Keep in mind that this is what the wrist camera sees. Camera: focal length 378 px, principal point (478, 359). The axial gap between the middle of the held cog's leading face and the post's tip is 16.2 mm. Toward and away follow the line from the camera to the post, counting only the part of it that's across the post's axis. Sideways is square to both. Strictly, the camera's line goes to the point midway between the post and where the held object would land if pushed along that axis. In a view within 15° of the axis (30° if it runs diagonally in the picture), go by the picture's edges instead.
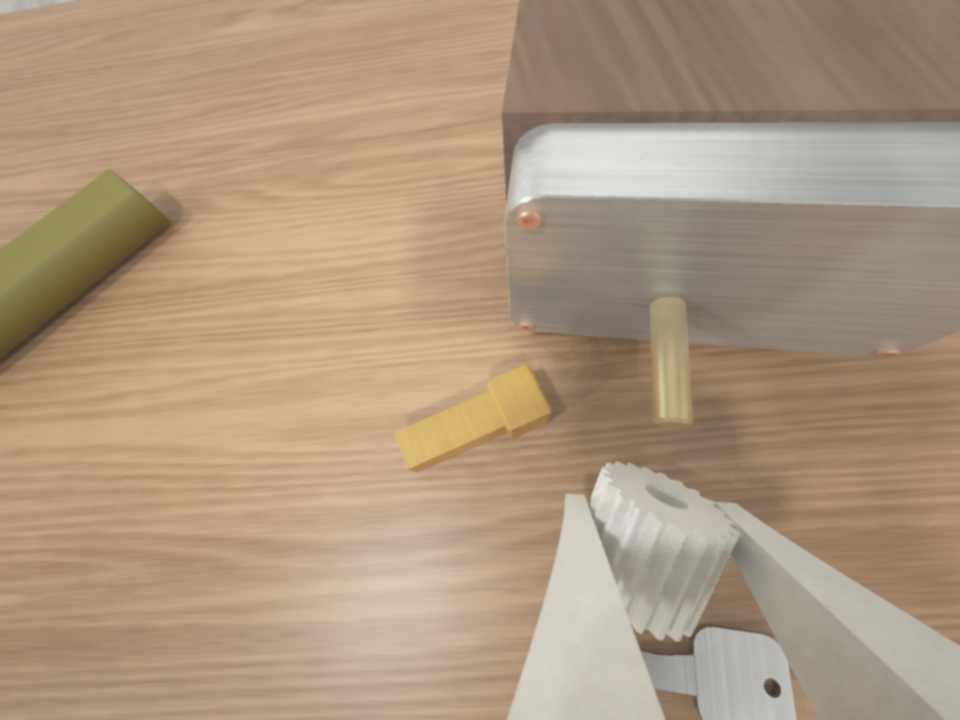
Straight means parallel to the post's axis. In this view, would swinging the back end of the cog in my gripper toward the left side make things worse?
Yes

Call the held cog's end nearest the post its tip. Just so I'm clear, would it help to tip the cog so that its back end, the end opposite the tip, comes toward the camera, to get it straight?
Yes

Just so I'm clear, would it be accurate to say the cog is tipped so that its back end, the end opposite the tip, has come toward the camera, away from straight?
No
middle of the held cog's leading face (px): (666, 496)
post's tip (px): (672, 425)
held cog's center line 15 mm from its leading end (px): (642, 552)
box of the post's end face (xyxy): [657, 421, 689, 428]
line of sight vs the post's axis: 77 degrees
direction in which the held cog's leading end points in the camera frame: [0.28, -0.94, -0.19]
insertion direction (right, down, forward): [0.13, -0.93, 0.34]
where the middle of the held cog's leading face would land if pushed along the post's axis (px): (663, 424)
